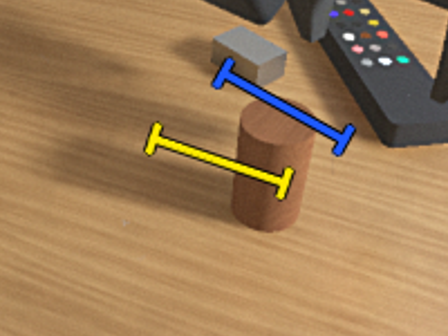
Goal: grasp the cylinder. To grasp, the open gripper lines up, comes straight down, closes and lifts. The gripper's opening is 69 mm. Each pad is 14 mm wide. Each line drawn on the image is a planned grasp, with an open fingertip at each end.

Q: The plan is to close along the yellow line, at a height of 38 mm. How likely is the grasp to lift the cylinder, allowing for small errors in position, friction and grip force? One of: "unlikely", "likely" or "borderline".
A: unlikely
